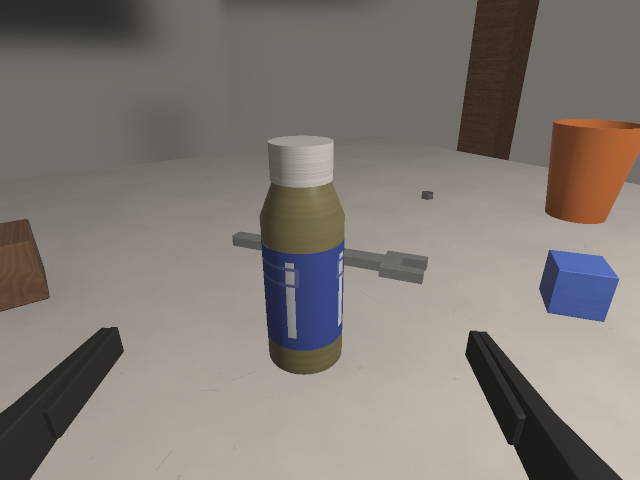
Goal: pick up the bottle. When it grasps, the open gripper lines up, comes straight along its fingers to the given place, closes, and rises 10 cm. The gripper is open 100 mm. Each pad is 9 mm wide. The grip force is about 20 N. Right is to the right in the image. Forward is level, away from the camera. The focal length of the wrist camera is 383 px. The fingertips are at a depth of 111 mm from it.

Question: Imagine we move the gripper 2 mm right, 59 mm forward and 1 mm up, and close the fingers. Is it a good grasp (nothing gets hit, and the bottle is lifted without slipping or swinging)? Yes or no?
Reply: No

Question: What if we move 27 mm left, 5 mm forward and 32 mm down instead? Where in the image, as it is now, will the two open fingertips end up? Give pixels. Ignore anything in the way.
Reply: (70, 405) and (366, 409)

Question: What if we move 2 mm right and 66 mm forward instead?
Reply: (195, 245) and (419, 246)

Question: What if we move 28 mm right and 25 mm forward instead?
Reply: (234, 292) and (521, 294)

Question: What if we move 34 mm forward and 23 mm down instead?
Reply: (174, 332) and (427, 334)

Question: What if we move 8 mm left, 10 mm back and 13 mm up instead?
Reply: (59, 323) and (454, 327)

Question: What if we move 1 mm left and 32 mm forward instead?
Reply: (159, 282) and (431, 284)

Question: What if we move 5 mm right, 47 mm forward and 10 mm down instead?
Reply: (191, 286) and (433, 288)

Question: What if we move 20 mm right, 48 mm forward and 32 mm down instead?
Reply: (233, 328) and (462, 330)
